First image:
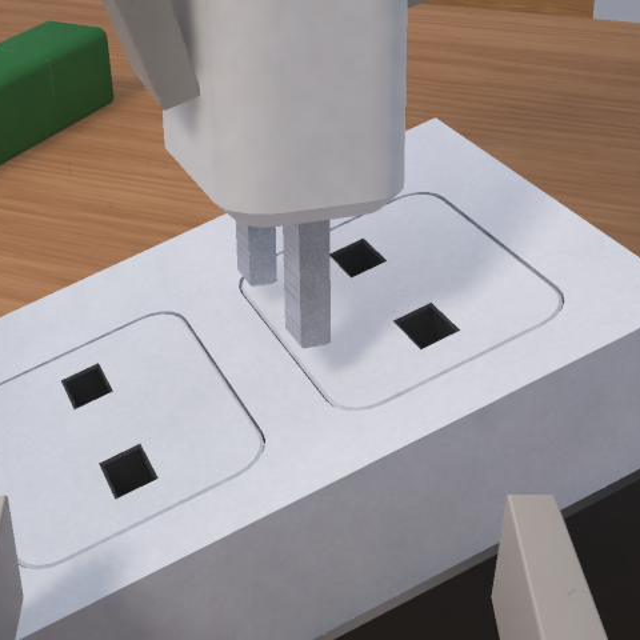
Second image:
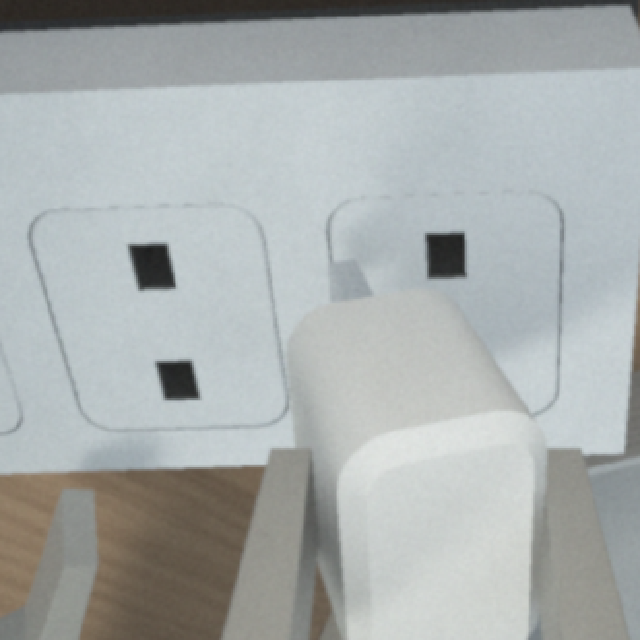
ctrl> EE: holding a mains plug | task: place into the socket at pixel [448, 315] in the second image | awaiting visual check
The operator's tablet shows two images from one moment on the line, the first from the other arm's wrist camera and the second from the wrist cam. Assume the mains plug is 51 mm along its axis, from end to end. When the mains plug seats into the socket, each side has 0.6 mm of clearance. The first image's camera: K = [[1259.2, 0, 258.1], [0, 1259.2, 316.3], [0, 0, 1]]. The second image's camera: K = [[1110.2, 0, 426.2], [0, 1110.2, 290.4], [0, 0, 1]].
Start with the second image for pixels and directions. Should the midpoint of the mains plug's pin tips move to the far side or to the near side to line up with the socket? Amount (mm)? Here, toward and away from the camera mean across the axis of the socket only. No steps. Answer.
near side, 1.6 mm
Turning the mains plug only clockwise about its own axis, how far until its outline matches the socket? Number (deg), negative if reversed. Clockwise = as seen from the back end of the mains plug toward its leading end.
-3
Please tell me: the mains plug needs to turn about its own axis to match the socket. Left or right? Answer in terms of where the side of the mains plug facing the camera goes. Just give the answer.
left
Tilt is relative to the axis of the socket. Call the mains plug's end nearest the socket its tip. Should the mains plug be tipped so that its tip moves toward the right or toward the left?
Its tip should move toward the right.
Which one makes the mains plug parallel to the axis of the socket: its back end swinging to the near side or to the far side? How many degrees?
far side, 7°
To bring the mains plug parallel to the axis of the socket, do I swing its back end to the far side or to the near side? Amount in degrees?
far side, 7°
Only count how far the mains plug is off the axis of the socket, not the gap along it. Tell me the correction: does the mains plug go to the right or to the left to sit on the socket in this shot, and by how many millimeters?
To the right, 15.6 millimeters
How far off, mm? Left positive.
15.6 mm
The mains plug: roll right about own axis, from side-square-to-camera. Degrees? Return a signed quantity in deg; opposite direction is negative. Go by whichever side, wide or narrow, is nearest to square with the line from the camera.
18
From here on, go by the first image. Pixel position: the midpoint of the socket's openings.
(390, 289)
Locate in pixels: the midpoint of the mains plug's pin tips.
(281, 307)
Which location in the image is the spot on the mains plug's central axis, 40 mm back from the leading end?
(273, 10)
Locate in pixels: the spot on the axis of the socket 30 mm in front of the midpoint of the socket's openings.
(338, 102)
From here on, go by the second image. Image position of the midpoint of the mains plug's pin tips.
(345, 342)
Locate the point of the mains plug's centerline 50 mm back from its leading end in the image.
(449, 563)
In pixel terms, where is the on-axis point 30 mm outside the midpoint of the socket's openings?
(452, 450)
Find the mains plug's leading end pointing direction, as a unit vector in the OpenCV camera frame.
[-0.30, -0.46, 0.84]
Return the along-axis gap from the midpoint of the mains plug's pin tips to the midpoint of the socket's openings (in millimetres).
5.5 mm
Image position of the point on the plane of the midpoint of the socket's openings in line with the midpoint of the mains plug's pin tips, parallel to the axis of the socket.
(347, 320)
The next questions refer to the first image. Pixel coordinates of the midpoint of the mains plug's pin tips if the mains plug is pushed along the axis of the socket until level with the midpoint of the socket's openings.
(291, 338)
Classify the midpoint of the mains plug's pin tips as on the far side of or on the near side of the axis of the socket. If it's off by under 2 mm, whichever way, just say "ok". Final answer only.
near side
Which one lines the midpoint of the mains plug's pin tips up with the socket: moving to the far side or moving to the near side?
far side
